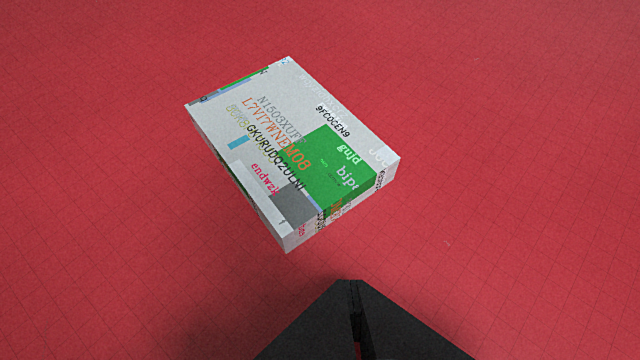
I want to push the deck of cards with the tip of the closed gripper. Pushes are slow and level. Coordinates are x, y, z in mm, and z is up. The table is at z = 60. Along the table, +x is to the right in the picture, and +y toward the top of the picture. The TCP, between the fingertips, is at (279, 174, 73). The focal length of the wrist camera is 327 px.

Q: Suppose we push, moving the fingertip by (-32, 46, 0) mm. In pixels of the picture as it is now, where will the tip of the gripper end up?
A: (275, 190)

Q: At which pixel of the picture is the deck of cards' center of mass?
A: (287, 141)

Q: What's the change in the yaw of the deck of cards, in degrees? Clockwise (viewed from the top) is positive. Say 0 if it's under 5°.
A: 14
